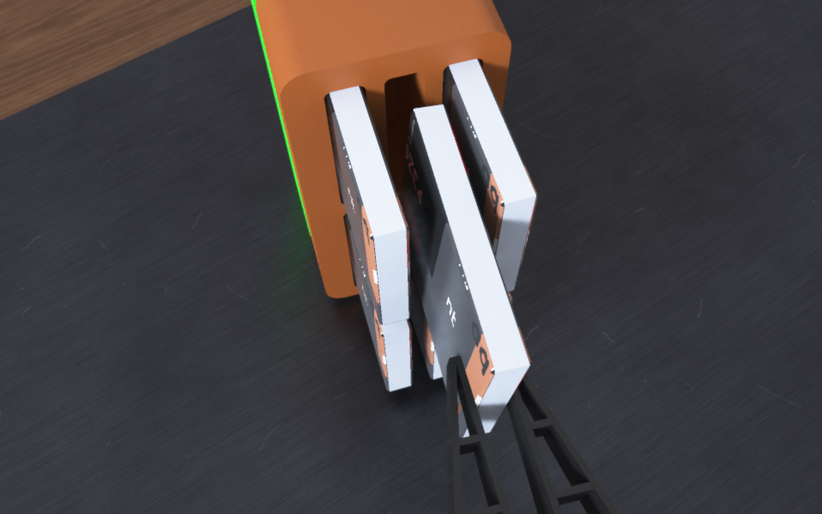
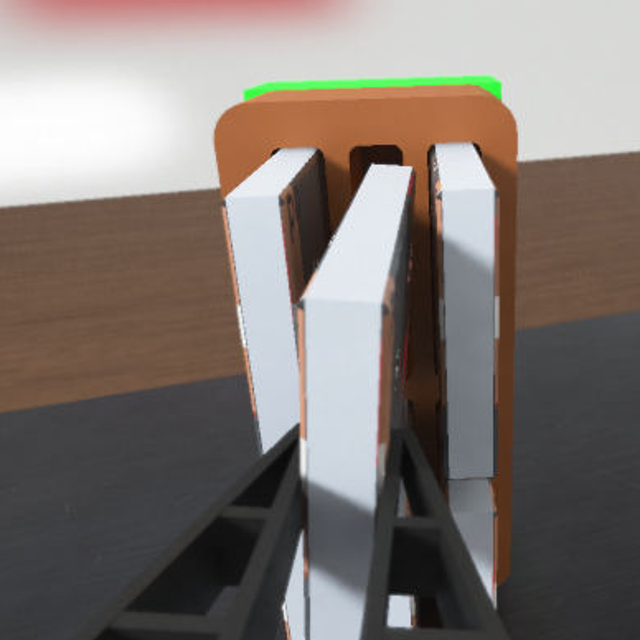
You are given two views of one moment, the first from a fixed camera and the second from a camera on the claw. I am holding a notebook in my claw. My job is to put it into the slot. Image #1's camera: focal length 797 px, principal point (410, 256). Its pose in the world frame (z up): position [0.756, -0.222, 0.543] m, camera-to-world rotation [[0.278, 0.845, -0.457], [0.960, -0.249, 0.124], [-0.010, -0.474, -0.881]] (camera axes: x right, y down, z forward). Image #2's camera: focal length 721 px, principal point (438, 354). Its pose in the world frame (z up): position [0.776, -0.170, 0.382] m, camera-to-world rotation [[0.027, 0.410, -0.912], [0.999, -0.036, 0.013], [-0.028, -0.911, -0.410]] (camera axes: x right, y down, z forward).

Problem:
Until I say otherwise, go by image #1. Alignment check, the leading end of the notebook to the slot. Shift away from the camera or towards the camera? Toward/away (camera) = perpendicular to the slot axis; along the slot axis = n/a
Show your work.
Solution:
Image #1: leading end at (419, 165), slot at (406, 138)
Image #2: leading end at (387, 291), slot at (383, 271)
Let g be the gap along the axis, d the offset away from image #1's camera, and s the offset to the right in image #1
s ≈ 1.0 mm
In image #1 it looks 9.8 mm out along the axis: 0.82 g + 0.58 d = 9.8
In image #2 it looks 4.8 mm out along the axis: 0.31 g + 0.88 d - 0.36 s = 4.8
Solving: g = 10.4 mm, d = 2.2 mm
Final answer: towards

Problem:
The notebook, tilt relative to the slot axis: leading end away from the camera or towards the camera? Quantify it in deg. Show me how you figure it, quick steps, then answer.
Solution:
If it were straight, the notebook would be seen about 57° from end-on
It's seen about 57° from end-on
Its back end leans 57 - 57 = 0°
Final answer: 0°

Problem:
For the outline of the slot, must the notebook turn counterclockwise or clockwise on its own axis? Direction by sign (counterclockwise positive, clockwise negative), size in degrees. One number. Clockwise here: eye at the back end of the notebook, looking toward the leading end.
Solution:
5

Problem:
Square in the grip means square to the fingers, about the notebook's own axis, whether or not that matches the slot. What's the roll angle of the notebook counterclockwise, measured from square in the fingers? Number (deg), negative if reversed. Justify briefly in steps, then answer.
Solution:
Across its leading end, its midline runs from (405, 167) to (432, 163)
Square in the fingers, that would run from (405, 167) to (432, 163)
So it's rolled about 0°
Final answer: 0

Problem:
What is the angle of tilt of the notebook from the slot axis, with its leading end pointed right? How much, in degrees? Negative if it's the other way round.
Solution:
2
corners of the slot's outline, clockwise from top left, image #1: (383, 80), (425, 70), (424, 184), (390, 193)
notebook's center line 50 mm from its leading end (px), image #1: (459, 298)
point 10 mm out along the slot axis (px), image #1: (414, 161)
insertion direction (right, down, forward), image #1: [-0.28, -0.84, 0.46]
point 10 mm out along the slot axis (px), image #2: (381, 283)
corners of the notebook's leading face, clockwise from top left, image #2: (370, 165), (413, 168), (401, 400), (365, 398)
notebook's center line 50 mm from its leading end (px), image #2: (366, 388)
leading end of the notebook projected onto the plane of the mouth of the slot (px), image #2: (389, 278)
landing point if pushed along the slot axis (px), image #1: (410, 140)
